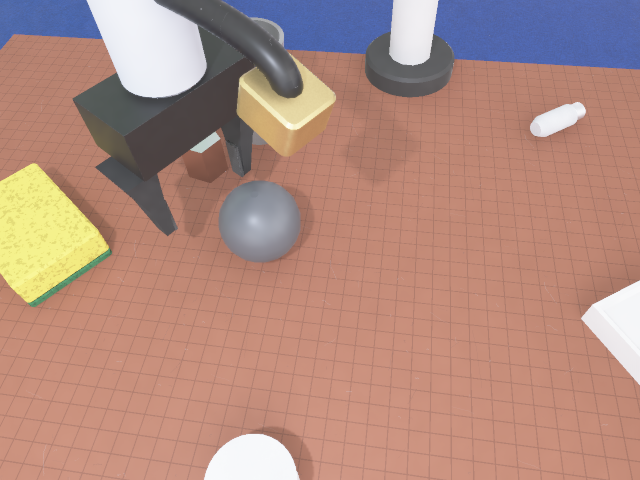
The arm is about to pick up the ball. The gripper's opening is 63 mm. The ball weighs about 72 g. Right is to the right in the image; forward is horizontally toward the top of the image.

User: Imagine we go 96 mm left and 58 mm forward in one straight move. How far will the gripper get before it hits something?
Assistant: All the way
